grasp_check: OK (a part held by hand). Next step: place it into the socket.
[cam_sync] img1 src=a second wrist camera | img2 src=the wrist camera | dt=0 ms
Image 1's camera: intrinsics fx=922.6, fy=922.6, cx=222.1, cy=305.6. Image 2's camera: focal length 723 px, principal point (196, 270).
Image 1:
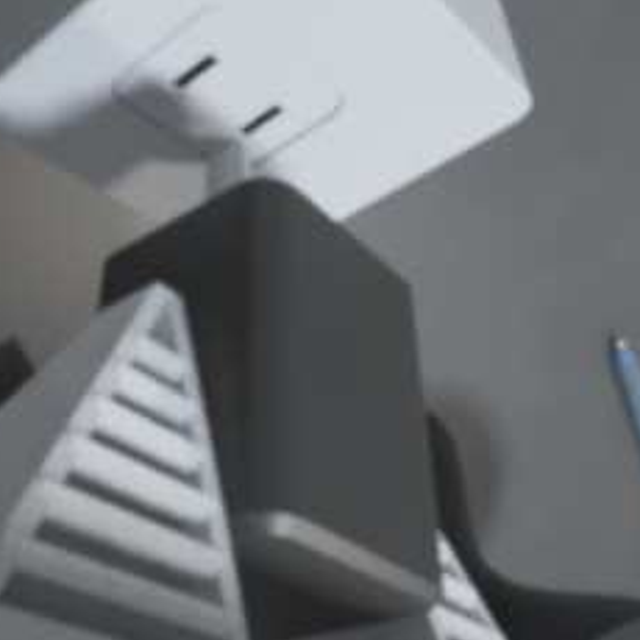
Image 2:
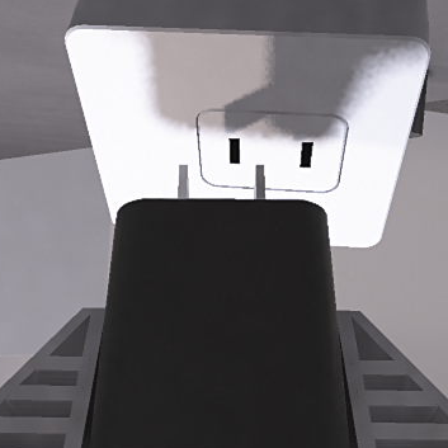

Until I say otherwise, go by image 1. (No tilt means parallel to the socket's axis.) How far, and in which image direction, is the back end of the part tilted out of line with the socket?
5° to the left

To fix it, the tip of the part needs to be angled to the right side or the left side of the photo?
It needs to be angled to the left side.

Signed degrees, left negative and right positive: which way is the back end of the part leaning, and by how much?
-5°

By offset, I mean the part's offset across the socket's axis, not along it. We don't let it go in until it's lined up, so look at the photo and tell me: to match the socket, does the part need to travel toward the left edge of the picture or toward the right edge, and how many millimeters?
Toward the left edge, 2.8 mm

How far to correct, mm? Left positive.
2.8 mm

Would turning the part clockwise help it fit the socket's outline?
No.

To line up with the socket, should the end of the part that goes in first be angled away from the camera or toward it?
toward

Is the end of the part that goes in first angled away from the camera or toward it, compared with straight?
away

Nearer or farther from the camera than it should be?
farther
